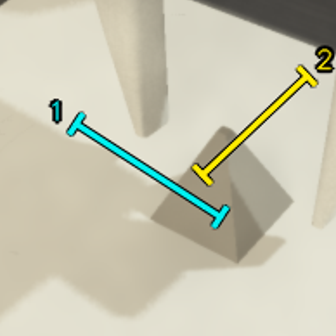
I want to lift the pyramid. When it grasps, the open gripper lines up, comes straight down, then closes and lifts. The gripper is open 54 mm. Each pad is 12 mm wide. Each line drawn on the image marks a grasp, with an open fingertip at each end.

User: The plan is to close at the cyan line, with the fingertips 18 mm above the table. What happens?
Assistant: The fingers miss it, and close on air.
